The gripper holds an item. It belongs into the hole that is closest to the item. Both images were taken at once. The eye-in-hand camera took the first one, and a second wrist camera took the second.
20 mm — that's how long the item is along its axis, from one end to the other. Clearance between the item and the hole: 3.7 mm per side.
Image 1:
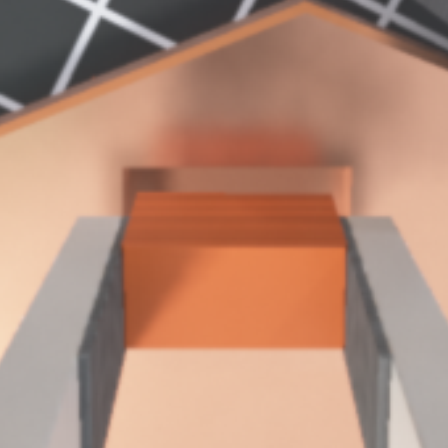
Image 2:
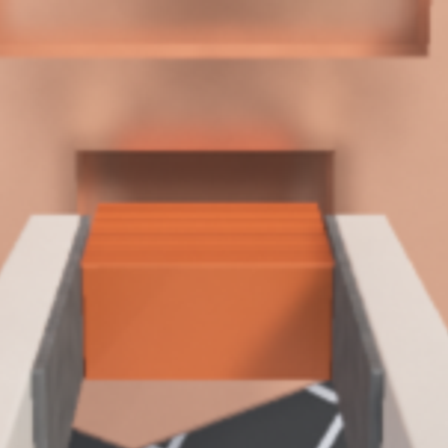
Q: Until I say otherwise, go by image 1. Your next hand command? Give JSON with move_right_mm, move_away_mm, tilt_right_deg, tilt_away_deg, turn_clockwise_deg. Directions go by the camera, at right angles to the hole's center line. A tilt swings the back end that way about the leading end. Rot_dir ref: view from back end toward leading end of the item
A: {"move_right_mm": 0.4, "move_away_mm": 2.0, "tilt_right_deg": 0, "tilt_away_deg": 0, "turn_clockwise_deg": 0}
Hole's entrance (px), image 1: (236, 232)
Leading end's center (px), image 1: (234, 238)
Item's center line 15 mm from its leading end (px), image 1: (234, 281)
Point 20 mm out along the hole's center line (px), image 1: (237, 287)
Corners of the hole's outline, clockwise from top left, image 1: (122, 167), (351, 167), (348, 295), (125, 295)
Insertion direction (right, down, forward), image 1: [0.00, -0.17, 0.98]
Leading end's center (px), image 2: (207, 254)
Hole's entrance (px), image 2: (205, 222)
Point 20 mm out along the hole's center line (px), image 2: (204, 282)
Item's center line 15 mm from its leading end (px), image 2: (207, 303)
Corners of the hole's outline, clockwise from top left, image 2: (75, 149), (334, 149), (331, 293), (79, 293)
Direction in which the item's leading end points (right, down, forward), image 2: [0.00, -0.17, 0.98]
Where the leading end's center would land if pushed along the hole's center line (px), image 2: (207, 234)
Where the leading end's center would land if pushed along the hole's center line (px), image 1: (234, 221)

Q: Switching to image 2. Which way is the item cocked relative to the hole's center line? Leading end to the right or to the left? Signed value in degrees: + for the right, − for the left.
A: 0
